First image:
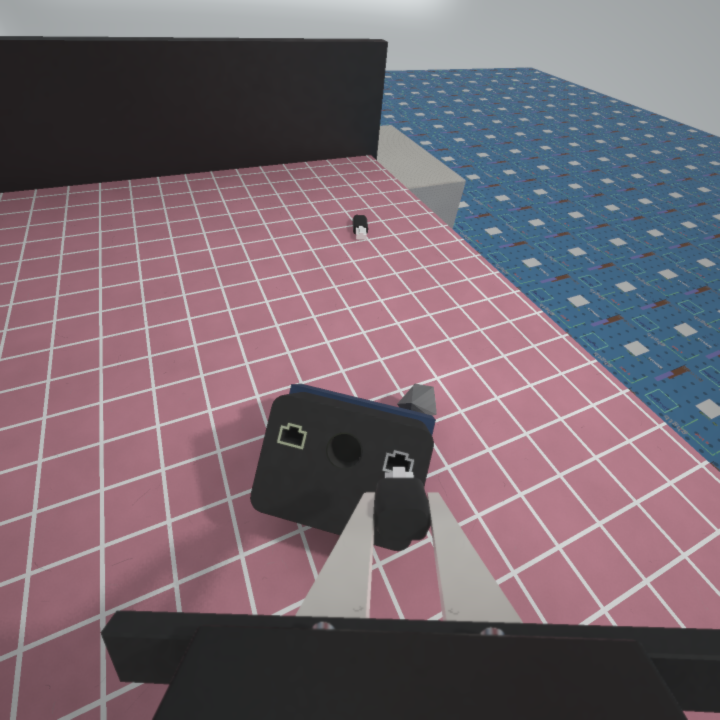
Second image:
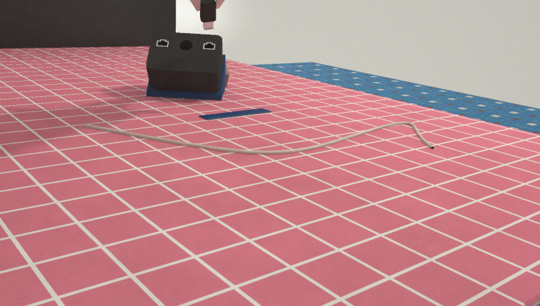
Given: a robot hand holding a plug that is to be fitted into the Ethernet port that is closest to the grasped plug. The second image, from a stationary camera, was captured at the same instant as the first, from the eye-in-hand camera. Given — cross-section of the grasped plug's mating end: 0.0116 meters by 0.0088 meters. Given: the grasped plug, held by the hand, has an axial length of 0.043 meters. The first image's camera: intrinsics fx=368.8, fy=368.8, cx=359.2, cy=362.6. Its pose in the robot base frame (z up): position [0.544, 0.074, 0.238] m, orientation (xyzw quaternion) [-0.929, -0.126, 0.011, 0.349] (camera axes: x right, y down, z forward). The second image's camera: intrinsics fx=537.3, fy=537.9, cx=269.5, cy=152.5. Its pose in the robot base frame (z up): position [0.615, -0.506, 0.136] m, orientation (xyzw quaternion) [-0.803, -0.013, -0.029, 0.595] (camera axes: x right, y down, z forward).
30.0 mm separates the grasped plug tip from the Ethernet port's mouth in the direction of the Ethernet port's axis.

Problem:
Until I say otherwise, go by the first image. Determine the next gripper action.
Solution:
Swing the plug's back end 2.6° toward the top of the picture, pivoting on its leading end. Turn it 15.2° clockwise, as seen from its back end. Move the plug 1 mm toward the bottom of the picture. Then push it straight in.
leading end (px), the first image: [399, 479]
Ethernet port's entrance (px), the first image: [398, 465]
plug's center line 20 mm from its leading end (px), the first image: [400, 497]
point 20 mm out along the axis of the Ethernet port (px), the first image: [398, 475]
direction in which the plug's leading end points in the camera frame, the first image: [0.08, -0.01, 1.00]
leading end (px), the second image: [208, 27]
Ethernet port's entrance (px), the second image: [209, 46]
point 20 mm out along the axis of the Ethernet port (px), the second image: [208, 34]
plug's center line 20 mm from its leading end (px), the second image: [208, 15]
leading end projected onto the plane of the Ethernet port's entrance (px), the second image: [209, 46]
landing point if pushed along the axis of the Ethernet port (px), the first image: [398, 463]
